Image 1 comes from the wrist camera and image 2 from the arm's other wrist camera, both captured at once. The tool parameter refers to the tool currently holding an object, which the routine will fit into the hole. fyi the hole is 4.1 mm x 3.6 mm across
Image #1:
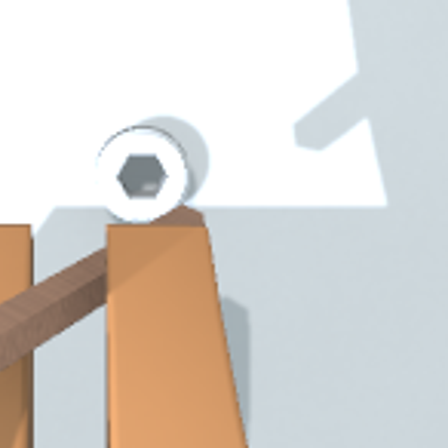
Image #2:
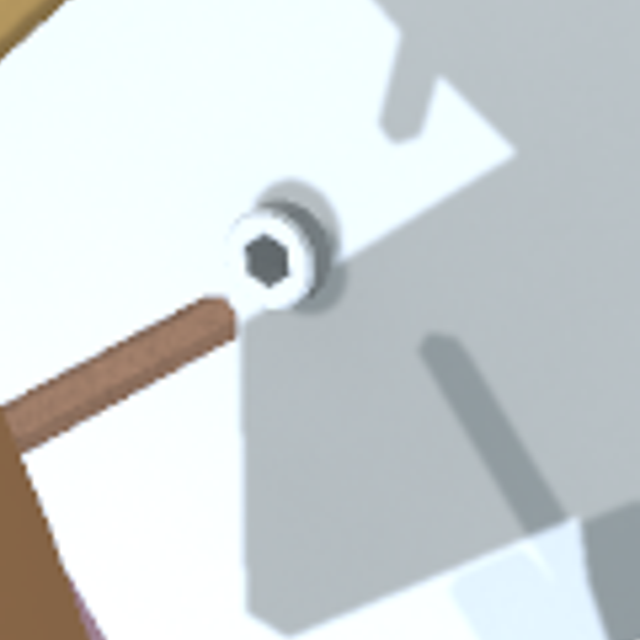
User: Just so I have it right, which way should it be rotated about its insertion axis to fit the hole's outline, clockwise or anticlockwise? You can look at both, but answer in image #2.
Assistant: Anticlockwise
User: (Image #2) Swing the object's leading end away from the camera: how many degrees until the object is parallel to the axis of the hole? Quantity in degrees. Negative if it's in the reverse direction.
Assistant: +18
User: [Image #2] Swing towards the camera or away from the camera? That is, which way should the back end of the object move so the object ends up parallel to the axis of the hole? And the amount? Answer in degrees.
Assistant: 18° towards
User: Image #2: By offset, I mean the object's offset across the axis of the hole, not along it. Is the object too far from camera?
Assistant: No
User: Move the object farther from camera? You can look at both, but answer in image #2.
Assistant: Yes
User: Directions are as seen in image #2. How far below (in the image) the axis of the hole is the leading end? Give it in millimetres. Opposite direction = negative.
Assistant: +2.1
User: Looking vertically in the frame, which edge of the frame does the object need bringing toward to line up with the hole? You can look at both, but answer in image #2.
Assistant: The top edge
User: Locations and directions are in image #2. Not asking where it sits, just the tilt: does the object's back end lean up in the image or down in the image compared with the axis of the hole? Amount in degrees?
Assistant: 2° down
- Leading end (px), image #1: [185, 227]
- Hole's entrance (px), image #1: [143, 176]
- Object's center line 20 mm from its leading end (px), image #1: [106, 274]
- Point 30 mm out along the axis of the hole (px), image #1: [159, 239]
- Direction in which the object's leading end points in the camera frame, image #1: [0.33, -0.16, 0.93]
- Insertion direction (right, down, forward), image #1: [0.01, -0.16, 0.99]
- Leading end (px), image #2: [224, 314]
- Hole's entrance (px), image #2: [266, 260]
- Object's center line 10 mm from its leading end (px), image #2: [110, 376]
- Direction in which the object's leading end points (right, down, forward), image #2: [0.83, -0.43, 0.36]
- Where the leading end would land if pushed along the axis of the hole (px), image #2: [309, 271]
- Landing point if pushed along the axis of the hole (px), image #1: [178, 205]
